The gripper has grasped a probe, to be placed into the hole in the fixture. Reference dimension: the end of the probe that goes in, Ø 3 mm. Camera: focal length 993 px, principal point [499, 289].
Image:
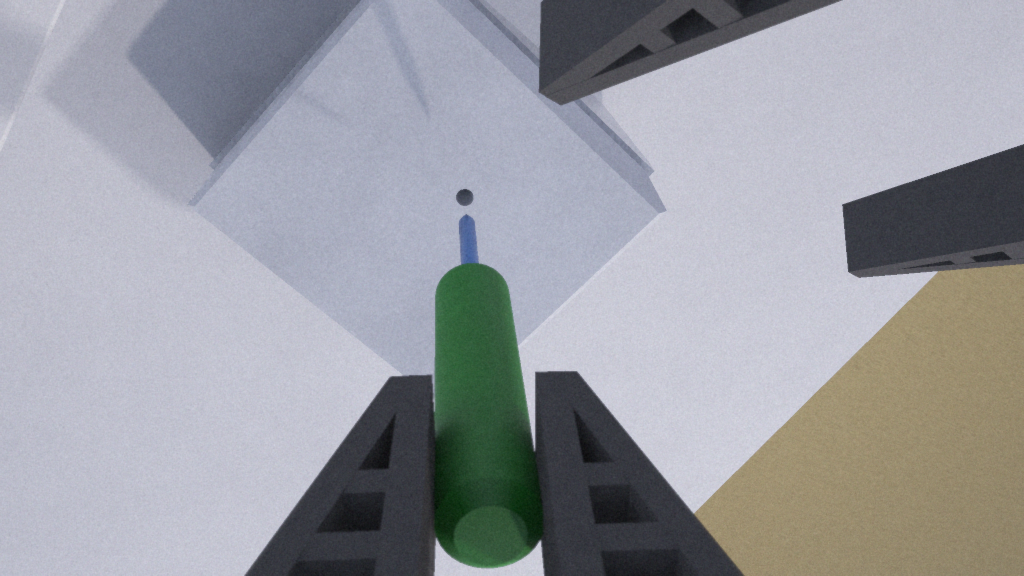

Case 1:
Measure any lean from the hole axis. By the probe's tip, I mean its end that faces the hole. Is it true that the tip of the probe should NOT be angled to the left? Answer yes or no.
yes
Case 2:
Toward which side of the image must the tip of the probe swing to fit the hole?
Right
